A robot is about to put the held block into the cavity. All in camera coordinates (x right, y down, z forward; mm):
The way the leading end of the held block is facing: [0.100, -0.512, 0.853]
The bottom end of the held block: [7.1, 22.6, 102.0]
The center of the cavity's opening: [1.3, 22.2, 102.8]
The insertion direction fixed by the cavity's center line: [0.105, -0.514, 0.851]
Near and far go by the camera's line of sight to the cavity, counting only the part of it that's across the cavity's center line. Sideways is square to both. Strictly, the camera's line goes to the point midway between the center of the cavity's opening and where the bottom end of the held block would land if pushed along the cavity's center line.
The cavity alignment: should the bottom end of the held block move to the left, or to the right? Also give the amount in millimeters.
Left, 6 mm
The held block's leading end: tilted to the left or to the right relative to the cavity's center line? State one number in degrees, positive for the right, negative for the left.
0
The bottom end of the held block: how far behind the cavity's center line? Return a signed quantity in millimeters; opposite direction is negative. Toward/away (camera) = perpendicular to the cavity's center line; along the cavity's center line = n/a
0
